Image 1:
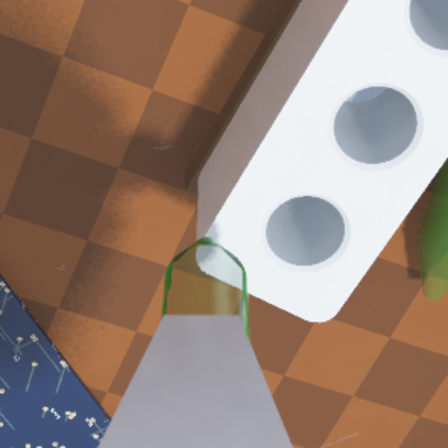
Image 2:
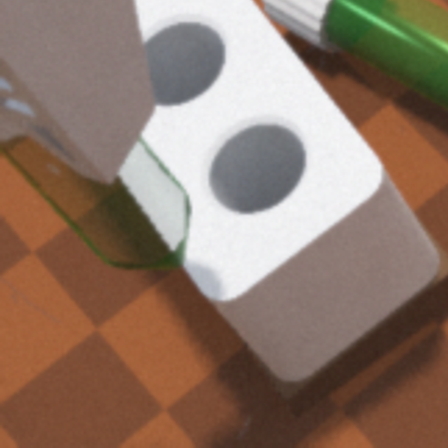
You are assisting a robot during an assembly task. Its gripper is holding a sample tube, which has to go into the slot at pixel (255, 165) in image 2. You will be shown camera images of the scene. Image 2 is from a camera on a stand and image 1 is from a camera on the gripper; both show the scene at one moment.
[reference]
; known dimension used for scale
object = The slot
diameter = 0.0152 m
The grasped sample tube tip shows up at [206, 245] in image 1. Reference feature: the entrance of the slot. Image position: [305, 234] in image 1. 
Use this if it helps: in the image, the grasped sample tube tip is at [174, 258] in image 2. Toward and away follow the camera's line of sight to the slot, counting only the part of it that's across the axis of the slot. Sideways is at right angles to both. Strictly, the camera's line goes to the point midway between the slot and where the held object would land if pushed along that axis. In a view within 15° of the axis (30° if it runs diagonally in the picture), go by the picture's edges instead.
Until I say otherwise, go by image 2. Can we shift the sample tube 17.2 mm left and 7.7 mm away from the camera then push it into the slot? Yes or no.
No. That move goes the wrong way. Shift the sample tube 17.2 mm right and 7.7 mm away from the camera. Then guide it straight in.
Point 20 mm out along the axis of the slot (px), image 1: [312, 288]
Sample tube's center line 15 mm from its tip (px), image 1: [205, 286]
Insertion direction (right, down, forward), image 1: [0.00, -0.53, 0.85]
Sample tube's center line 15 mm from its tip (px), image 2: [136, 215]
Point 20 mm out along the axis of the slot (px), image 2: [210, 104]
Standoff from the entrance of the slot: 5.6 mm
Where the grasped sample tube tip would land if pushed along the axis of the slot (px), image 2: [187, 274]
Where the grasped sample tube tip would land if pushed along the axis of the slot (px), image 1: [206, 230]

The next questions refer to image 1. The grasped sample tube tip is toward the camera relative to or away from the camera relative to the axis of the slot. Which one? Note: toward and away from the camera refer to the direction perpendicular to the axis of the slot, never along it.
Toward

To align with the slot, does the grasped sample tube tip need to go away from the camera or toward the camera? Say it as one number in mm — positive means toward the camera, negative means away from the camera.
-2.0
